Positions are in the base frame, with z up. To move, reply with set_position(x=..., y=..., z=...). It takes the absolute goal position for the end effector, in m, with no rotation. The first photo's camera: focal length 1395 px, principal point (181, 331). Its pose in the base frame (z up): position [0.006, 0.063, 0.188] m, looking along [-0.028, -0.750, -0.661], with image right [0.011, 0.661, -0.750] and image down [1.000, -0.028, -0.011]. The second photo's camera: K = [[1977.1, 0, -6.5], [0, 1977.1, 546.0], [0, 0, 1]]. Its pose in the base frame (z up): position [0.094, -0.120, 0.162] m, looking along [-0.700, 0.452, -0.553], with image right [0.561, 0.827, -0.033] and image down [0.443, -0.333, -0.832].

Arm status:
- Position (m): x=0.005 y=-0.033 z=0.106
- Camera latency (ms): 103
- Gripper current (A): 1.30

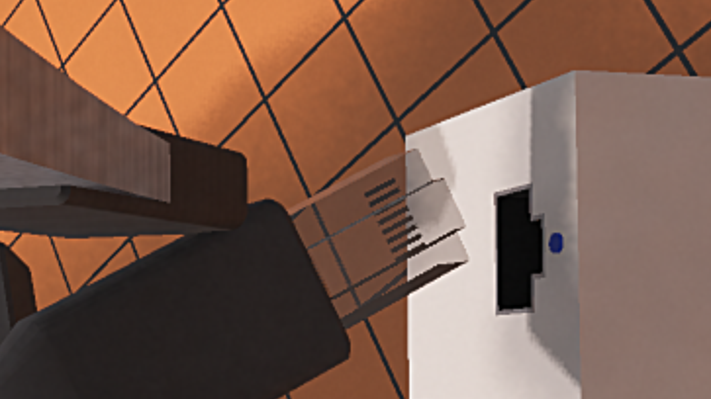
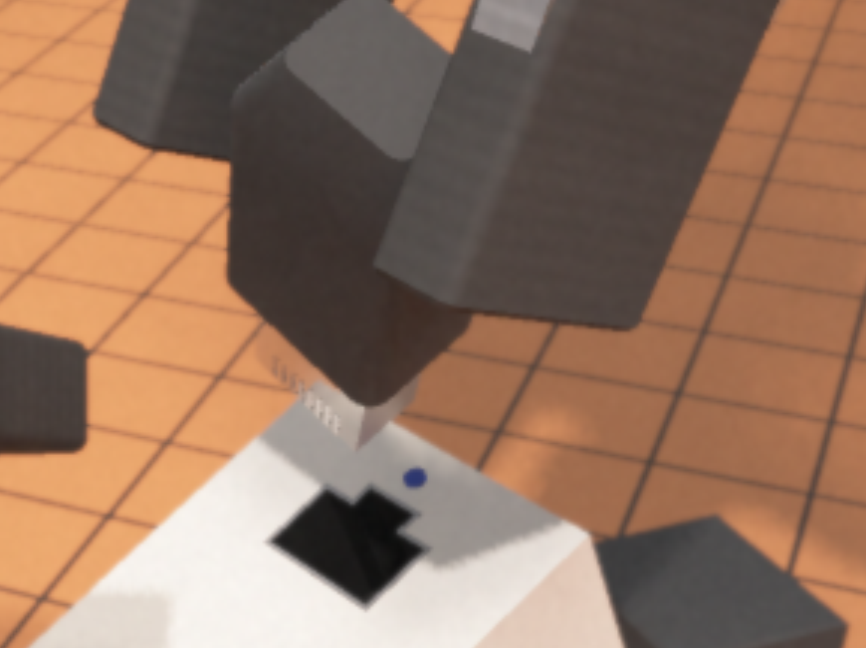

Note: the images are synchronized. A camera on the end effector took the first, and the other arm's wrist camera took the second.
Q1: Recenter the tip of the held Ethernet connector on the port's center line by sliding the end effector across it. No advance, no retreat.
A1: set_position(x=0.008, y=-0.039, z=0.103)
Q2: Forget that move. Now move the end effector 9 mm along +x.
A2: set_position(x=0.014, y=-0.033, z=0.106)
